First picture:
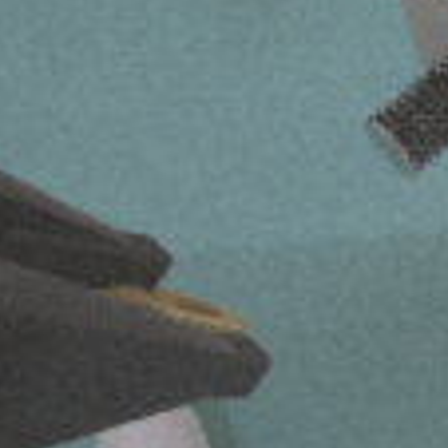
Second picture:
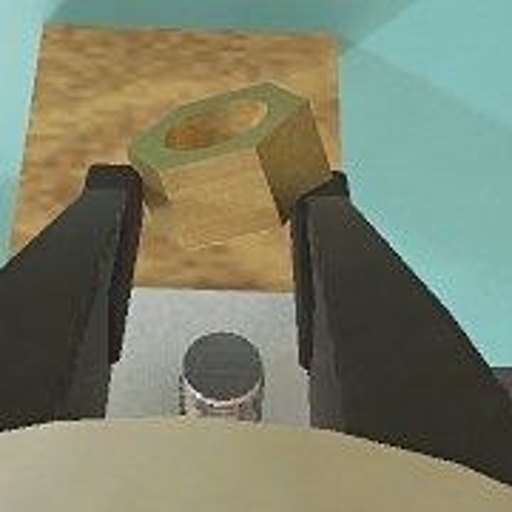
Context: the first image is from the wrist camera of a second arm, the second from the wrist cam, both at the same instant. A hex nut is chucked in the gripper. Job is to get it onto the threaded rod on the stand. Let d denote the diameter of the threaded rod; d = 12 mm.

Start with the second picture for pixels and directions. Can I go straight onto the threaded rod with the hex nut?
Not yet. Tilt the hex nut's back end 20° right and 28° toward the camera, pivoting on its leading end. Shift the hex nut 1.6 mm left and 1.0 mm away from the camera. Then push it straight on.
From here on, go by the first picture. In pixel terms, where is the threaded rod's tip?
(388, 150)
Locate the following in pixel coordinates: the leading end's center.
(180, 302)
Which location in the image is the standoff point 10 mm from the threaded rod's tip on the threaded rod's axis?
(338, 190)
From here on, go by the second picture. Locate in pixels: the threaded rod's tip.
(222, 366)
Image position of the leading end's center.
(242, 202)
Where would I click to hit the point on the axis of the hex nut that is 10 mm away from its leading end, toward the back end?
(215, 126)
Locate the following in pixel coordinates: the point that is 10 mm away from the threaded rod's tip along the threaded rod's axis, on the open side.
(224, 327)
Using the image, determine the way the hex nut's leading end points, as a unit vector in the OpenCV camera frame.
[0.31, 0.88, 0.35]
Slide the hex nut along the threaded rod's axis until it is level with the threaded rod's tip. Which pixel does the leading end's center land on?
(233, 373)
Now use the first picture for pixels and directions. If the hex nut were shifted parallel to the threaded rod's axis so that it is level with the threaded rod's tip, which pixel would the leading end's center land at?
(380, 141)
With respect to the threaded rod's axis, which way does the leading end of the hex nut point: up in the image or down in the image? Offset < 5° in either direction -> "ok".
Up
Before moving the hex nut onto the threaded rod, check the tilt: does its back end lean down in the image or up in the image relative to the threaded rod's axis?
Down
